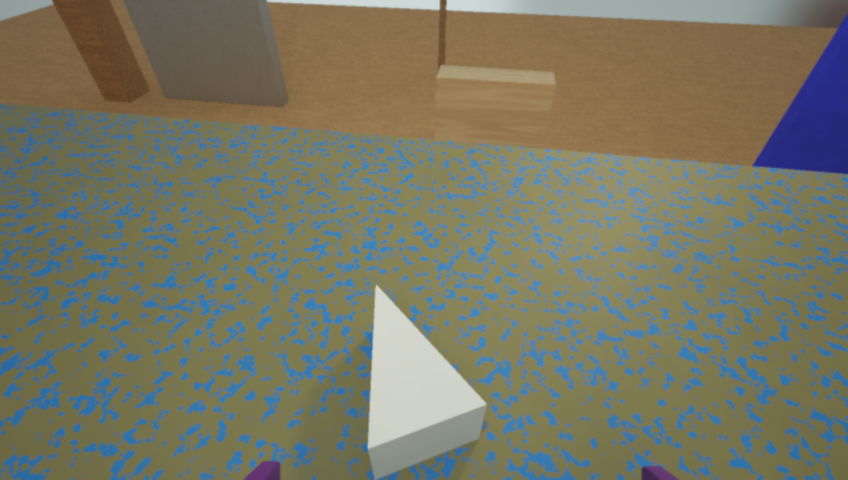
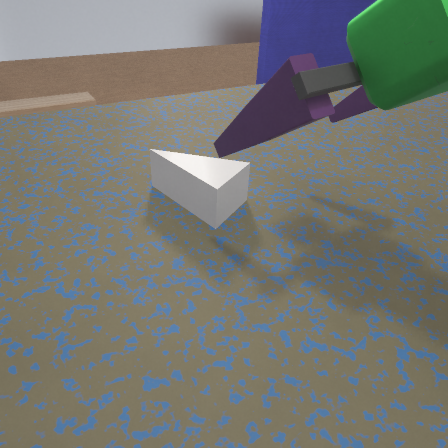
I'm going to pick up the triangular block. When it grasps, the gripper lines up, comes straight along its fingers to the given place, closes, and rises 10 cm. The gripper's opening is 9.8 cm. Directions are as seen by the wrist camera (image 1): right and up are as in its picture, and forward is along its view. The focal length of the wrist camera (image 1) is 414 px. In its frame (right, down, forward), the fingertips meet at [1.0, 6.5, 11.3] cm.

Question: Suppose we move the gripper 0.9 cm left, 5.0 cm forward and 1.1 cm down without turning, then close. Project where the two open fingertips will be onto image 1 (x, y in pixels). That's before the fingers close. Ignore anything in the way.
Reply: [301, 429] and [551, 432]

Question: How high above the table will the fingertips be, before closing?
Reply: 3.6 cm

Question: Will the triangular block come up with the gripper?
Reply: No
